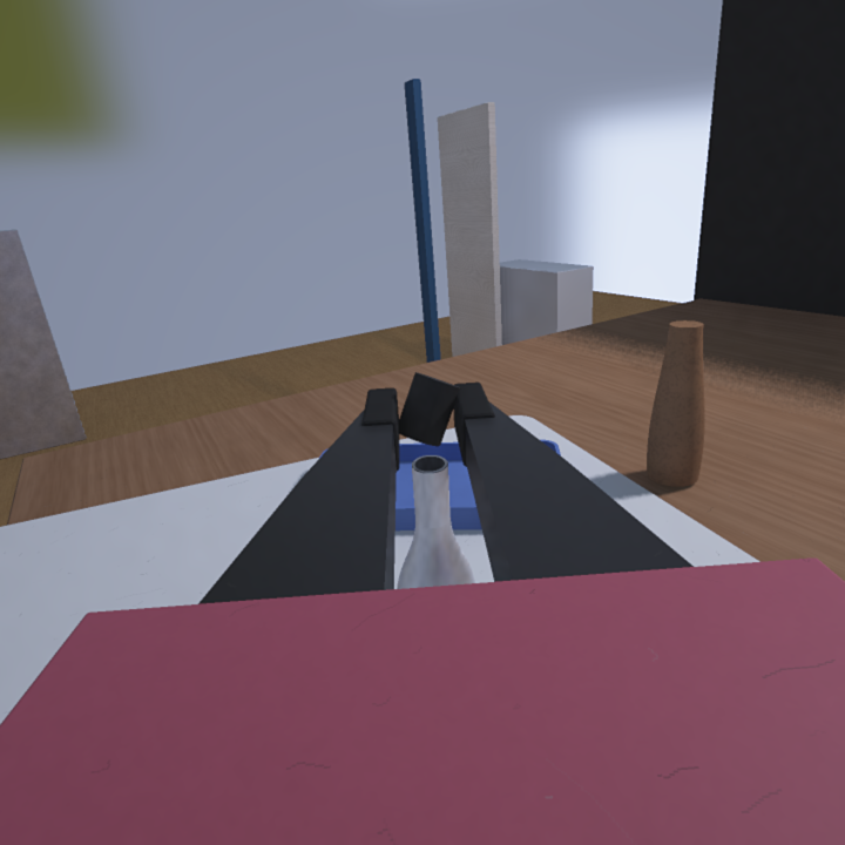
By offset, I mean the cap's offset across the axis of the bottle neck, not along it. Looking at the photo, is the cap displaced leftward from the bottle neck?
Yes

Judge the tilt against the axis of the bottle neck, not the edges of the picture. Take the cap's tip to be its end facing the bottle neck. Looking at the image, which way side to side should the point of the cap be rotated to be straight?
Right

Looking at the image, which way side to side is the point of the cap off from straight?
Left

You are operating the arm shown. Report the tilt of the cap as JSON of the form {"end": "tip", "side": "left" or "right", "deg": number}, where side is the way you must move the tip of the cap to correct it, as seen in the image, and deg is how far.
{"end": "tip", "side": "right", "deg": 22}

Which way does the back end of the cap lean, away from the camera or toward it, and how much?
Away from the camera, 19 degrees.
